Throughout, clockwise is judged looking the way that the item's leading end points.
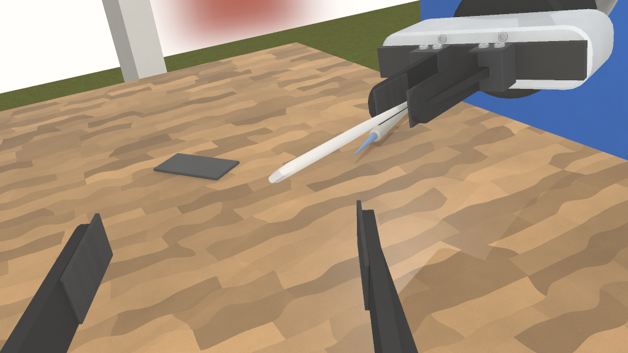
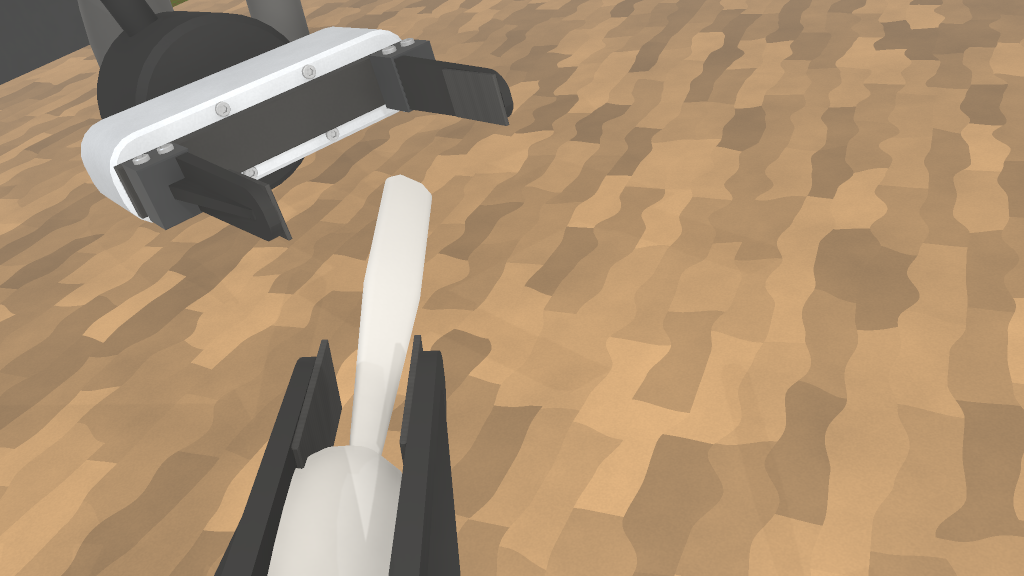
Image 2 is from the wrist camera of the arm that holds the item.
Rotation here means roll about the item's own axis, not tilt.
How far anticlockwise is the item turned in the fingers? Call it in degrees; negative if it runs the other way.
-30
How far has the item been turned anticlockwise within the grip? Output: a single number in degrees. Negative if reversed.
-30
